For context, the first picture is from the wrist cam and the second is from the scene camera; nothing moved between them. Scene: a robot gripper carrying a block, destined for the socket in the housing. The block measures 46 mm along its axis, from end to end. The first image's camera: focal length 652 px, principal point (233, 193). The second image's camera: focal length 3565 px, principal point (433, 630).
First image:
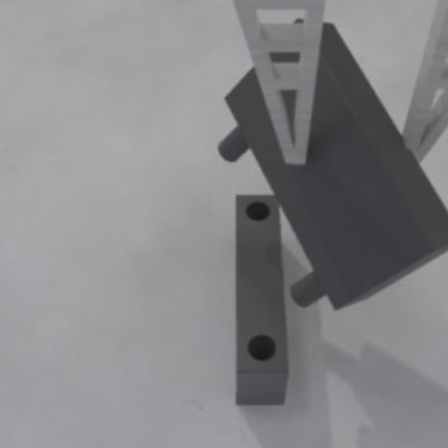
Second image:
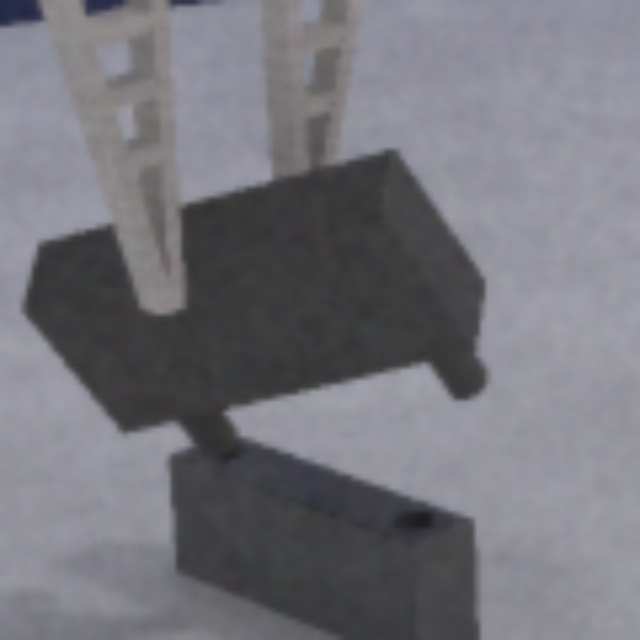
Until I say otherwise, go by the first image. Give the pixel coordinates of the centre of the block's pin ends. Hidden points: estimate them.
(261, 222)
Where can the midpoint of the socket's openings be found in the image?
(259, 274)
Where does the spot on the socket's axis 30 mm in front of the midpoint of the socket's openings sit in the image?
(263, 209)
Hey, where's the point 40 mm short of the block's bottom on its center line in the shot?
(362, 139)
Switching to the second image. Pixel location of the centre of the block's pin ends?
(344, 414)
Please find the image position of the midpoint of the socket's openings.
(317, 485)
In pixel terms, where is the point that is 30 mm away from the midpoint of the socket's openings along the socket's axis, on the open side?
(307, 311)
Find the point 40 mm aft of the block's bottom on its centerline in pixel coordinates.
(222, 254)
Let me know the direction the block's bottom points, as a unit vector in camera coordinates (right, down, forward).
[0.44, 0.57, 0.69]
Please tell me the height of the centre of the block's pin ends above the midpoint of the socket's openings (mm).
14.4 mm
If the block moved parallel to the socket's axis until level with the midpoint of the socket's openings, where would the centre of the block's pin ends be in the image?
(348, 497)
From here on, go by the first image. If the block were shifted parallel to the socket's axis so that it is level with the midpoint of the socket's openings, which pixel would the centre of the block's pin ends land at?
(260, 251)
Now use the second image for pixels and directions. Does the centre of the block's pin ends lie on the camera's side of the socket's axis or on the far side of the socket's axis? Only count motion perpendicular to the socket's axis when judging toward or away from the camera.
Camera's side
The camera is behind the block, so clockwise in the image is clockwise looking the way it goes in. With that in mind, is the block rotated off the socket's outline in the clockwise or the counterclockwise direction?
It's rotated off in the counterclockwise direction.
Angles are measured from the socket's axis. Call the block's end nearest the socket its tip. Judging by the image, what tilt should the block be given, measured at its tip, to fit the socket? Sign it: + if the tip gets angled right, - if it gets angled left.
-25.5°
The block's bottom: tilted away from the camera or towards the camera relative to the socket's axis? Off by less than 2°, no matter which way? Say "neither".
Away
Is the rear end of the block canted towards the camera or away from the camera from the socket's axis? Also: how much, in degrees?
Towards, 24.4°
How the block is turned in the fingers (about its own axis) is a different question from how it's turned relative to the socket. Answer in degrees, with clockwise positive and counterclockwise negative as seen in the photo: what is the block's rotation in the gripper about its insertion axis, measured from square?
-31.2°
